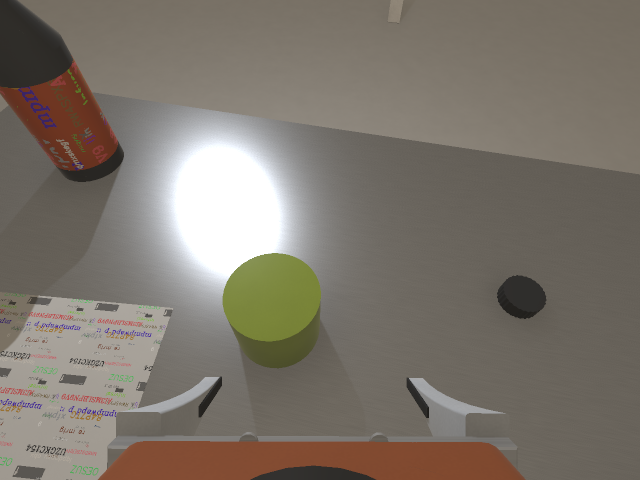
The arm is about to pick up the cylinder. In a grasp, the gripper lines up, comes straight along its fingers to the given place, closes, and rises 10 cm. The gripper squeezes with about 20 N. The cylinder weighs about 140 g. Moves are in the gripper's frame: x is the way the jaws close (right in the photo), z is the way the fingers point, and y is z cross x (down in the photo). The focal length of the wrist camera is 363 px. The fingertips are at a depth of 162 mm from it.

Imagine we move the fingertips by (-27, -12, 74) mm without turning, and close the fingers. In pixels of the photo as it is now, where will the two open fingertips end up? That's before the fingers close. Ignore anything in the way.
(210, 318) and (337, 319)

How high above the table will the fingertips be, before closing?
35 mm

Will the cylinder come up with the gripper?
Yes.
